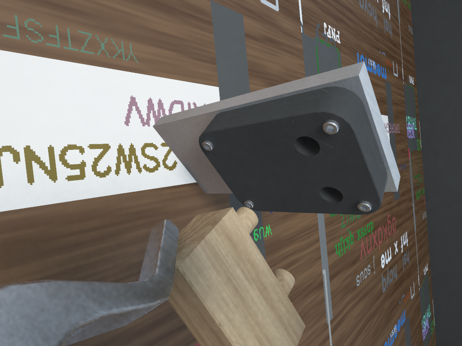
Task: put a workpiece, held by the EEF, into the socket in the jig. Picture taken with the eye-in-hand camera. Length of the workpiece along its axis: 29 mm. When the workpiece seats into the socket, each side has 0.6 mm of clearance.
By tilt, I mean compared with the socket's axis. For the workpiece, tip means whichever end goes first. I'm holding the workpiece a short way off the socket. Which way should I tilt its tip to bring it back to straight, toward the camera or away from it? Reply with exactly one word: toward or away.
toward
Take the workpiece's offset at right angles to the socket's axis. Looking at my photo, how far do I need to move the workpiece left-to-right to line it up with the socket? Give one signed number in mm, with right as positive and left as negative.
+5.5 mm
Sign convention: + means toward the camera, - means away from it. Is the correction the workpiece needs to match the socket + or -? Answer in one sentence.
The correction is +.
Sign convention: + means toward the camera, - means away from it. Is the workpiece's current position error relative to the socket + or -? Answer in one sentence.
The error is -.
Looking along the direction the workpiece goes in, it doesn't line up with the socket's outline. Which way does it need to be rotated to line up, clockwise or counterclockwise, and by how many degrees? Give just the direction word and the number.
clockwise 10
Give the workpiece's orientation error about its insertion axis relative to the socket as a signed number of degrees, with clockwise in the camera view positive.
-10°
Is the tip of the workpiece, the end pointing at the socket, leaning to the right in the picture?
Yes
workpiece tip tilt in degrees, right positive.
7
